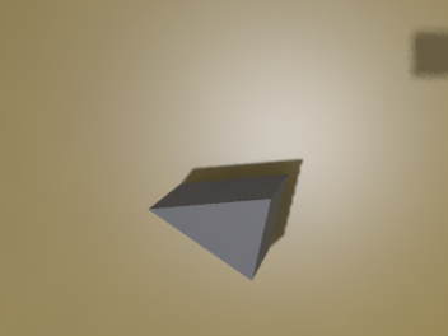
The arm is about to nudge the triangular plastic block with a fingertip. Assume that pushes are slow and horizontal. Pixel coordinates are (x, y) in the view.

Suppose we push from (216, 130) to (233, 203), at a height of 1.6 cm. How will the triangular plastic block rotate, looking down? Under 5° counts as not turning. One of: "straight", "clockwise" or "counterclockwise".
straight
